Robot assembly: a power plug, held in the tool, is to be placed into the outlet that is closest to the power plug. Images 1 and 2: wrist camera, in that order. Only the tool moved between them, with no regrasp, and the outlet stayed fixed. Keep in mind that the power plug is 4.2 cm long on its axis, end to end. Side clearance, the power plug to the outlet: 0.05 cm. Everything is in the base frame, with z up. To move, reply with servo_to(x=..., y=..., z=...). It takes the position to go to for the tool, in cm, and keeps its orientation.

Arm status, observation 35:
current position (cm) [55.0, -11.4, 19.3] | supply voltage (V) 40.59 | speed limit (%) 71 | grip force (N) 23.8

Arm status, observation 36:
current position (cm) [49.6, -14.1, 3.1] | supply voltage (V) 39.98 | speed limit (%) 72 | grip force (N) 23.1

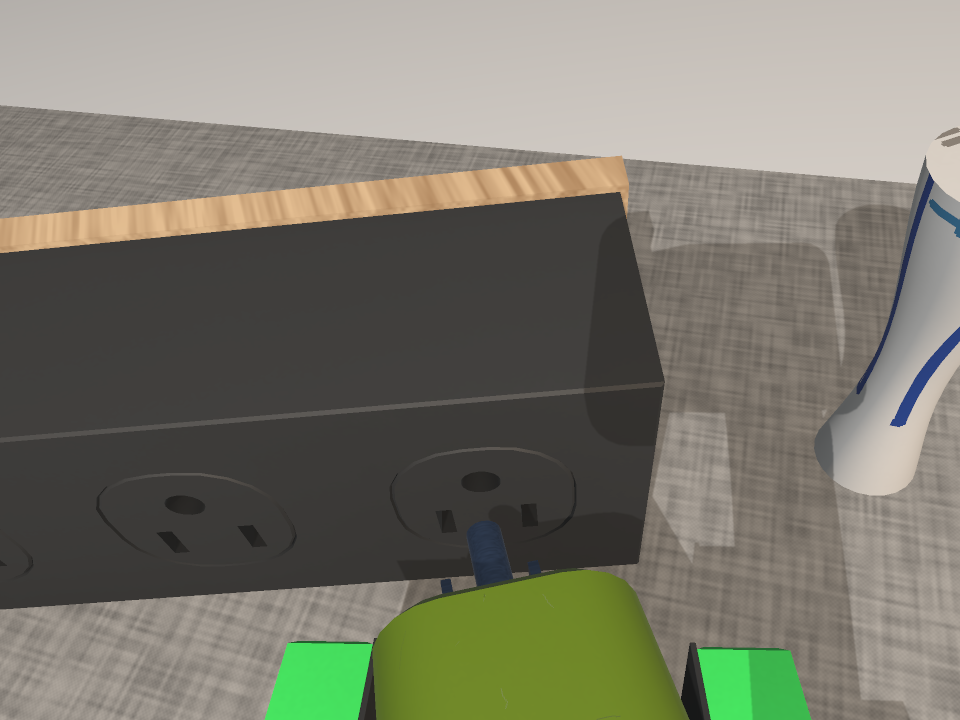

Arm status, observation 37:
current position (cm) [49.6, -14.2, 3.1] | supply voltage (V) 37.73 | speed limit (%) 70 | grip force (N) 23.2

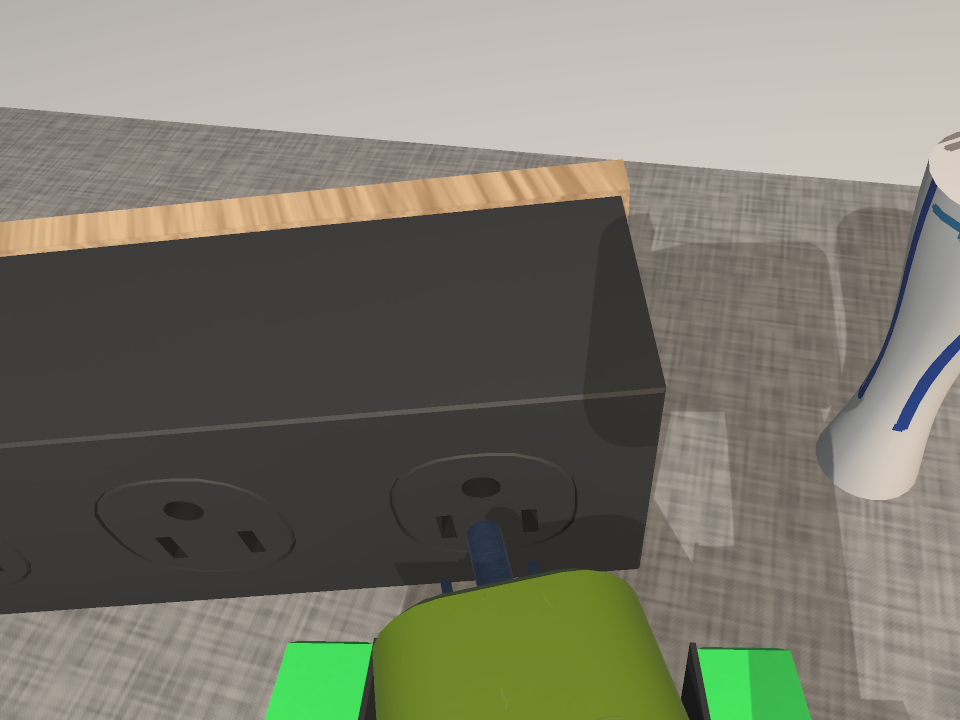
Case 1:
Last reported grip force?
23.2 N

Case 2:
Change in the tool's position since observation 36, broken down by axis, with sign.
[0.0, -0.1, 0.0]

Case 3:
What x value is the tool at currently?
49.6

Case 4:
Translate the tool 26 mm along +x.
servo_to(x=52.2, y=-14.2, z=3.1)
